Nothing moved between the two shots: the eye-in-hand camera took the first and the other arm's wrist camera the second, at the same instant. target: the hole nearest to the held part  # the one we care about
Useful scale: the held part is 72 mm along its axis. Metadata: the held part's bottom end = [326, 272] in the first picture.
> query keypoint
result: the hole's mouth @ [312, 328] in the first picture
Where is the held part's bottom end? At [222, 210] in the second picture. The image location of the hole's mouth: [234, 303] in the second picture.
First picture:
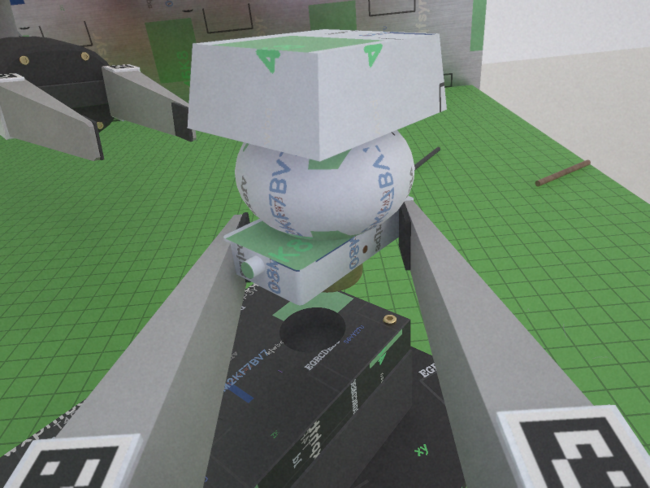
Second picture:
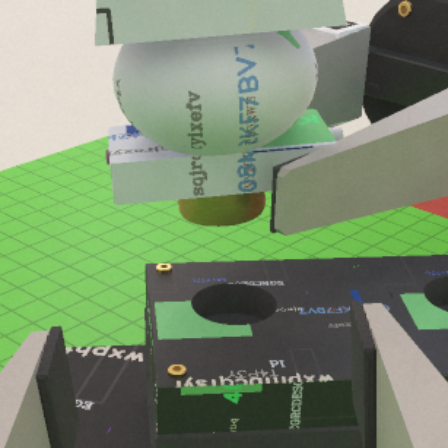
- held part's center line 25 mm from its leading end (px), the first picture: [325, 204]
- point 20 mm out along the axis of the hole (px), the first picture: [306, 284]
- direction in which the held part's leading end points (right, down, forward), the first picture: [0.02, 0.87, 0.48]
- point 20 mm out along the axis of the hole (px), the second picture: [236, 239]
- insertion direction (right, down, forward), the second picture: [-0.02, 0.82, 0.57]
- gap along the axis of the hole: 25 mm
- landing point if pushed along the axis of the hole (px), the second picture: [220, 291]
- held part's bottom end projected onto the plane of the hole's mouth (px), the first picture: [333, 330]
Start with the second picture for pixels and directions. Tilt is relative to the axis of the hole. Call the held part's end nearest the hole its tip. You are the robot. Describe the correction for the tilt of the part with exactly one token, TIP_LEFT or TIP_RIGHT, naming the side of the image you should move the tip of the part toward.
TIP_LEFT
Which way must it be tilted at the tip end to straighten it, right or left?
left
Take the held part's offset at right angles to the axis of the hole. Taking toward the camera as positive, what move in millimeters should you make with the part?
7 mm
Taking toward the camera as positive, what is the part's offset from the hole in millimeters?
-7 mm
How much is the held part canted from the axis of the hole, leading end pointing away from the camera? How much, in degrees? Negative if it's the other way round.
-1
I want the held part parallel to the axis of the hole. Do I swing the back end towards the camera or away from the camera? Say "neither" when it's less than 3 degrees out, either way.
neither
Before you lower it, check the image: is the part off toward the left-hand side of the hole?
Yes
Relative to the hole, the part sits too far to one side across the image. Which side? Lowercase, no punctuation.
left
